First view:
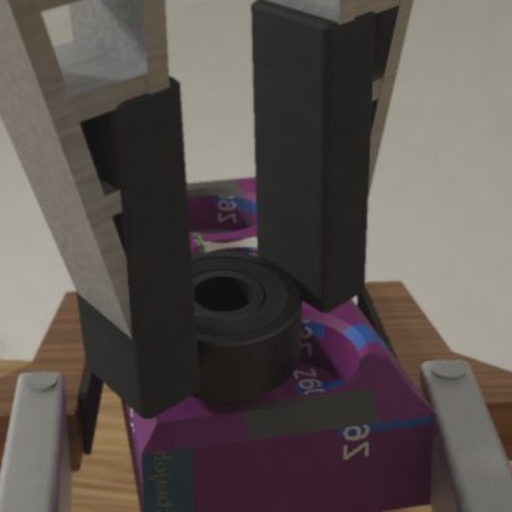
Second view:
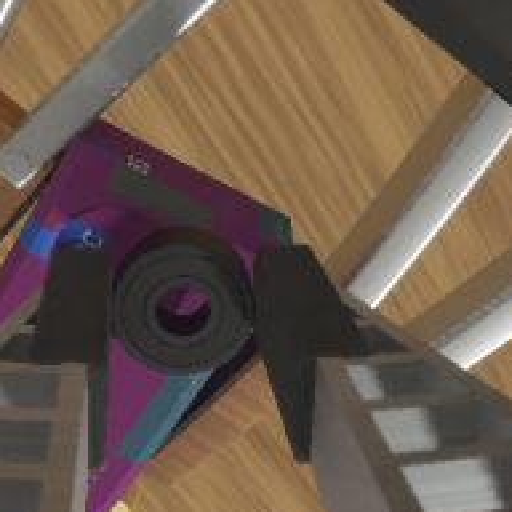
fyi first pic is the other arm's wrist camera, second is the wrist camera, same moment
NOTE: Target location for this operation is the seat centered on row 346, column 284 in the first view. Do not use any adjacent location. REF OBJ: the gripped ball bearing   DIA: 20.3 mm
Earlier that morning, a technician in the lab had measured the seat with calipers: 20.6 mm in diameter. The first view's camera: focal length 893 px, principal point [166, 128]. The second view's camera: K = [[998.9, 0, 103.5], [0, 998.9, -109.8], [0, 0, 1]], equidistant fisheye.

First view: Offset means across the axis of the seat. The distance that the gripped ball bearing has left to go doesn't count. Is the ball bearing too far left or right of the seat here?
left
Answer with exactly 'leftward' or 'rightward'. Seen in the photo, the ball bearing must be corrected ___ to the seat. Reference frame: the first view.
rightward
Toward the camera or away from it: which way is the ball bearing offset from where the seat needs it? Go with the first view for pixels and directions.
Toward
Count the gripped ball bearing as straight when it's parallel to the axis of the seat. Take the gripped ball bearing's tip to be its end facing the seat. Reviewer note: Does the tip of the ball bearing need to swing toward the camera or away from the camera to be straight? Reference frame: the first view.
The tip needs to swing 7.7° toward the camera.
